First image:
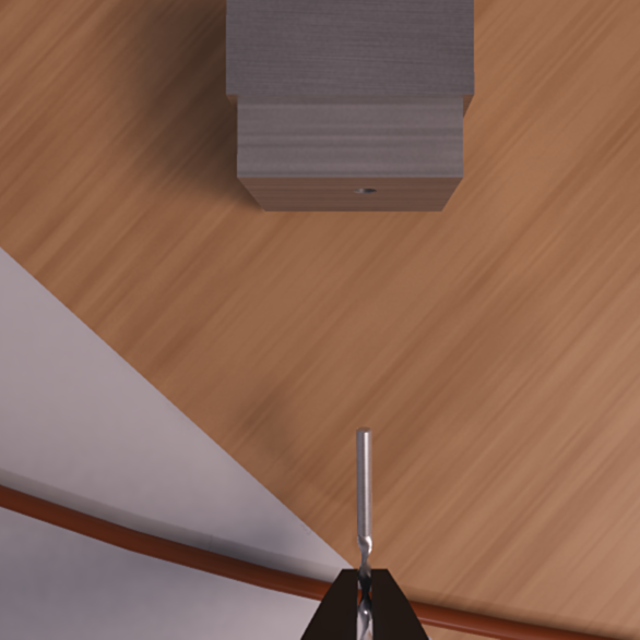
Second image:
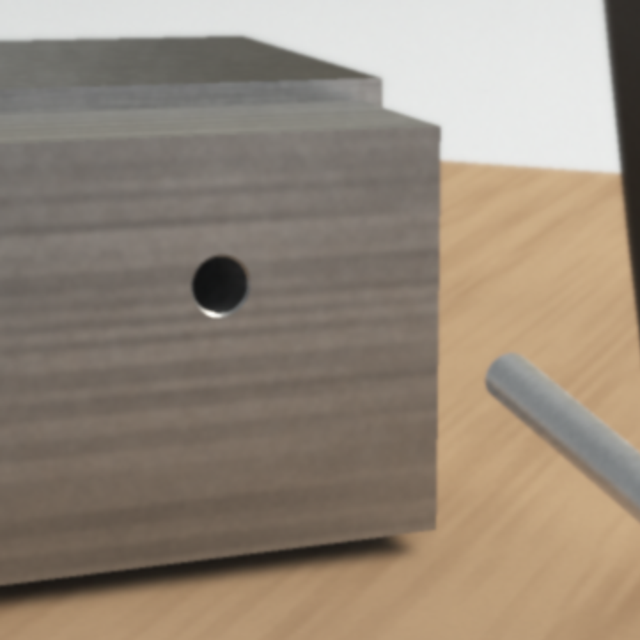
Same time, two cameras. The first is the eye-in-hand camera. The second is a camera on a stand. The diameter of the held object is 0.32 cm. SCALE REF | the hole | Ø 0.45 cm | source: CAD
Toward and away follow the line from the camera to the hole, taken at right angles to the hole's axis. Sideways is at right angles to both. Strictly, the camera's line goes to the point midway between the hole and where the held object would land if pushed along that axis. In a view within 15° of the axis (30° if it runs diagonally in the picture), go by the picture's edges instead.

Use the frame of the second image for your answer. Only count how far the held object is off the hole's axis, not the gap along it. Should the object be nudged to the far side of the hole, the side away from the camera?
Yes
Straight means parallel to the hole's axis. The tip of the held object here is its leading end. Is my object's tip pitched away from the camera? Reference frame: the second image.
No.
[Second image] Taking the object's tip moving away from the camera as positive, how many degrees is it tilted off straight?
-5°
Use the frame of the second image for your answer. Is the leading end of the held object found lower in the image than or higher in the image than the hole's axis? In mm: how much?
3.2 mm higher
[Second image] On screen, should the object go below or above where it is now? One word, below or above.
below
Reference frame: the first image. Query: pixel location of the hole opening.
(365, 191)
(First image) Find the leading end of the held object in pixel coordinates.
(363, 428)
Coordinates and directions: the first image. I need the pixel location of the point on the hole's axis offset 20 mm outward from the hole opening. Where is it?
(365, 286)
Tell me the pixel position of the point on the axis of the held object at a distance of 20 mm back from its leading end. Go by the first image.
(364, 522)
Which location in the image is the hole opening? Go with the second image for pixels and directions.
(221, 285)
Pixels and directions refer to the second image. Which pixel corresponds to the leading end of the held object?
(505, 374)
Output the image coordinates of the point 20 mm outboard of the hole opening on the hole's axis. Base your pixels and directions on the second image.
(324, 338)
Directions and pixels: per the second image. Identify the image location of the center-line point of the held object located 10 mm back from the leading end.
(580, 437)
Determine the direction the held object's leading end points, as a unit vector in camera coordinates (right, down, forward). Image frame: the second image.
[-0.52, -0.41, 0.75]
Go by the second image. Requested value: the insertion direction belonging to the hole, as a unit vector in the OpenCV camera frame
[-0.53, -0.25, 0.81]
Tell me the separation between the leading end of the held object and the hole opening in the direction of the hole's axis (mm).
48.8
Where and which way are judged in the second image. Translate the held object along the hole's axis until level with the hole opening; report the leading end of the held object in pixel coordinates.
(217, 237)
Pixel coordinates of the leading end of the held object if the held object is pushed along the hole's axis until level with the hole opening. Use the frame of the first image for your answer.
(363, 186)
